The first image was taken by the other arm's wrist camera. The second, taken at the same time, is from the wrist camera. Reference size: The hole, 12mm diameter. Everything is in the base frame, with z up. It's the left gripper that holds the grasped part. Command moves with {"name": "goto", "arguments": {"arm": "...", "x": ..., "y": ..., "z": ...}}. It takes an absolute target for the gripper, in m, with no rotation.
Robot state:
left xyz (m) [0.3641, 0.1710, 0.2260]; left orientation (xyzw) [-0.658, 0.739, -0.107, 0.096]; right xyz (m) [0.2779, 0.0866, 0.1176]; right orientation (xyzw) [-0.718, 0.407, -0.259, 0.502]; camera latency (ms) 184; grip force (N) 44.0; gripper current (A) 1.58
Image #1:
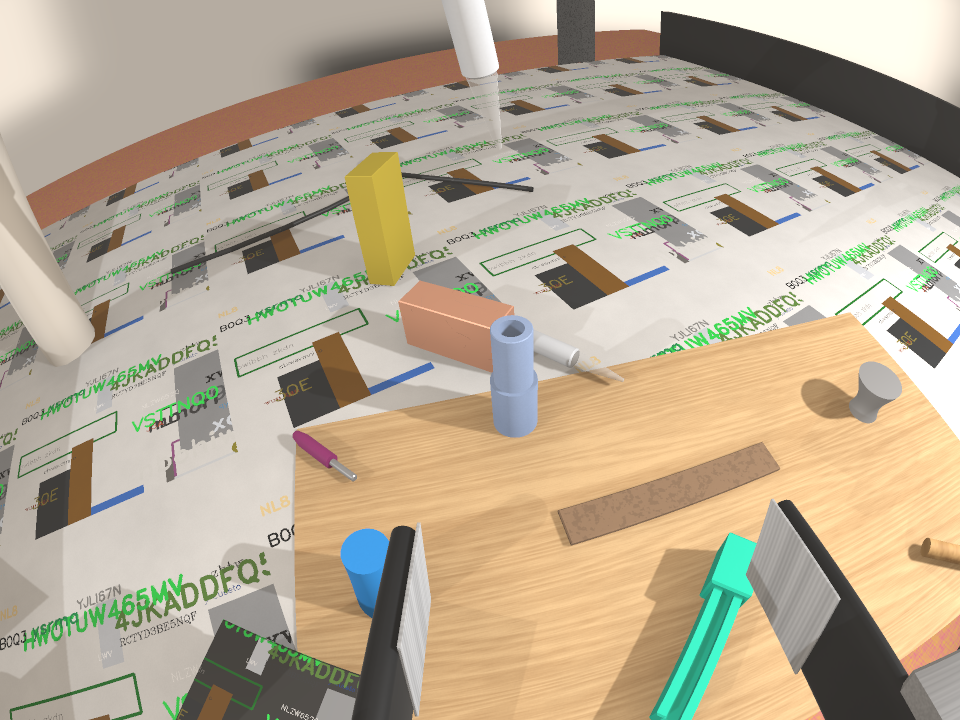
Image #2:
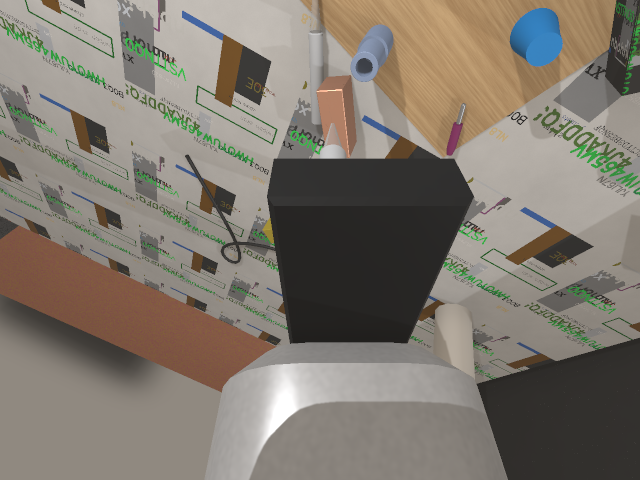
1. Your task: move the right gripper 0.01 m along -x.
{"name": "goto", "arguments": {"arm": "right", "x": 0.2679, "y": 0.0866, "z": 0.1176}}
